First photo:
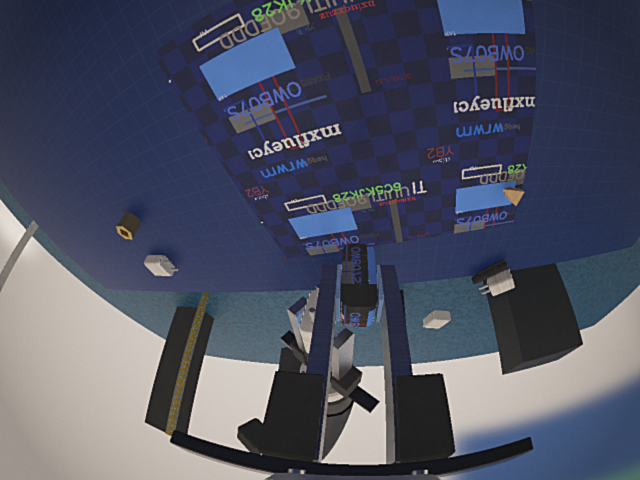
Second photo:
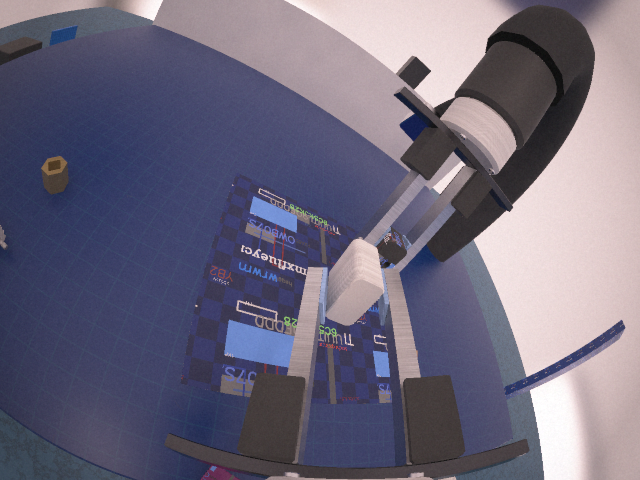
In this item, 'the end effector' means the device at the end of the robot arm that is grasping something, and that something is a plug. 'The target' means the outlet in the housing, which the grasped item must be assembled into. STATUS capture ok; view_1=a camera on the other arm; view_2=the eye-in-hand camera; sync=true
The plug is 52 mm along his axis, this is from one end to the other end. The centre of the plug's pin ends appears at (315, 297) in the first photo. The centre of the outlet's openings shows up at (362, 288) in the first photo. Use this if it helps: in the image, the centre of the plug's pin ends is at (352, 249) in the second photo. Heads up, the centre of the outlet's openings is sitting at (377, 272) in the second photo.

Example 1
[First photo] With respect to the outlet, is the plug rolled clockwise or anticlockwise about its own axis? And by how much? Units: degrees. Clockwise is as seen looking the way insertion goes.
Anticlockwise, 7.5 degrees
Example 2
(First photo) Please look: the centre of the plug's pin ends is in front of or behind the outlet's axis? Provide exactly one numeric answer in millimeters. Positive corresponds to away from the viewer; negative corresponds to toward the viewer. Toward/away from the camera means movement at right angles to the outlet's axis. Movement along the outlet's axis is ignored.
-3.9
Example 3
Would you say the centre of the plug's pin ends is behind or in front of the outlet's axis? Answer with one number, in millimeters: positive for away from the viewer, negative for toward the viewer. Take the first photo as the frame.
-3.9
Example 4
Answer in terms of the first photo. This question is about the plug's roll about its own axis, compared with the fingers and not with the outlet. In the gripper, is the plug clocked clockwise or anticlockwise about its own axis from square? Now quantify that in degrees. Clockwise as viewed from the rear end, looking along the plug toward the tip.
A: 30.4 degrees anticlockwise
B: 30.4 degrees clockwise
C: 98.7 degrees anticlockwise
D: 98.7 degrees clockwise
B
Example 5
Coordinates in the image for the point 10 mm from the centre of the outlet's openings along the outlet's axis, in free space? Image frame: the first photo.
(361, 298)
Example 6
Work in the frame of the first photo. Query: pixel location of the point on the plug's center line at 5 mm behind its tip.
(316, 302)
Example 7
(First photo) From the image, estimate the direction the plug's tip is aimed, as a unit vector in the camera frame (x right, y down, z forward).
[-0.07, -0.75, -0.66]
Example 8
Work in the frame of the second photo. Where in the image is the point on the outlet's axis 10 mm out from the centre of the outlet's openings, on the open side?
(378, 281)
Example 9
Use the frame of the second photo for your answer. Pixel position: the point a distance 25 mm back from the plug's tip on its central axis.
(352, 272)
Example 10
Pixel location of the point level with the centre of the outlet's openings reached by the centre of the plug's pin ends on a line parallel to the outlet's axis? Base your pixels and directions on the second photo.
(352, 246)
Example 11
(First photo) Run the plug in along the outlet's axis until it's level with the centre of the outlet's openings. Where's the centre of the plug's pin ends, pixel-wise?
(315, 294)
